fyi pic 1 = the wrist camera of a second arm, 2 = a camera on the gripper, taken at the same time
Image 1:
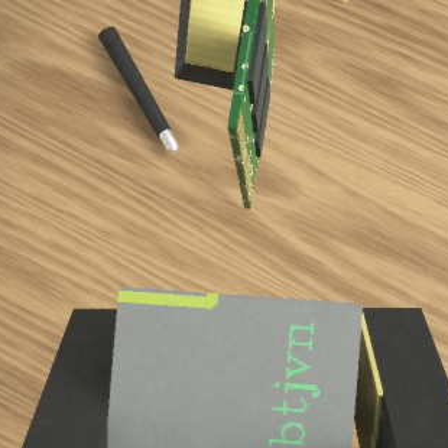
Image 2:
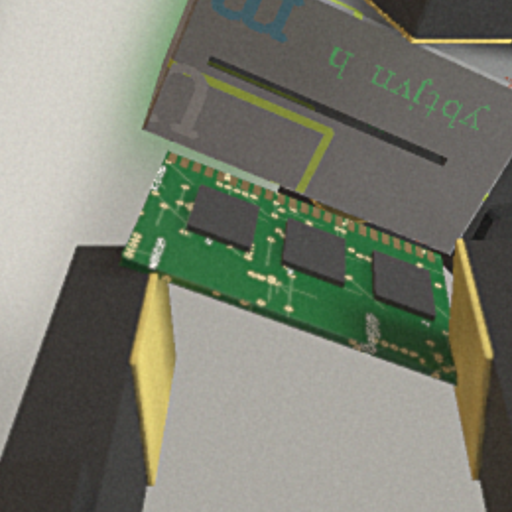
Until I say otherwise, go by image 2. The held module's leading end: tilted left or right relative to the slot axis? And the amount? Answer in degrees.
Right, 2.1°
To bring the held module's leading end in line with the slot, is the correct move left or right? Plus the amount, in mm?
Right, 4.8 mm
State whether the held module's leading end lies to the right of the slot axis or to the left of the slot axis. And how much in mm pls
Left, 4.8 mm
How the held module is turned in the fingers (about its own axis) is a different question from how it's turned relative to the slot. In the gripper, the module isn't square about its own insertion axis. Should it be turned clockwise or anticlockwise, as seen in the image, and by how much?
anticlockwise, 22.6°
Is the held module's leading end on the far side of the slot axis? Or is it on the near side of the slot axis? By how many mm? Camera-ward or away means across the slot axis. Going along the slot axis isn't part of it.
Far side, 4.4 mm
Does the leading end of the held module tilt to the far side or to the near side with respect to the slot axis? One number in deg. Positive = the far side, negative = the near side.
5.2
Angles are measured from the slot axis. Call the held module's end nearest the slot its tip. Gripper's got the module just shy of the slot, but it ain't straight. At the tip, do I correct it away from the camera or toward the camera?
Toward
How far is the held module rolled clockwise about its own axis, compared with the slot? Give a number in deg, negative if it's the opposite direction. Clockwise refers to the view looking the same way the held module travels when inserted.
-3.1
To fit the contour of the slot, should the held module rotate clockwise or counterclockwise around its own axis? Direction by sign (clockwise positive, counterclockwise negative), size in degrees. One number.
3.1
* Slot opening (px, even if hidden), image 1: (259, 312)
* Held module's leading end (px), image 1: (240, 175)
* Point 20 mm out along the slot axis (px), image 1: (268, 209)
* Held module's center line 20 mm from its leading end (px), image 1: (256, 78)
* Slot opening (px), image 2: (331, 113)
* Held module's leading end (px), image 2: (305, 207)
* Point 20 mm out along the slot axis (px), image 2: (333, 162)
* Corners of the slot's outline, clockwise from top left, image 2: (211, 55), (447, 158), (442, 166), (207, 65)
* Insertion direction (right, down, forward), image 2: [-0.02, -0.55, 0.84]
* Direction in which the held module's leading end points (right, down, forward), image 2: [0.02, -0.47, 0.88]
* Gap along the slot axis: 26.8 mm
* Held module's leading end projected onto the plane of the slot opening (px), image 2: (305, 136)
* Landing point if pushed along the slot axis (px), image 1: (229, 311)
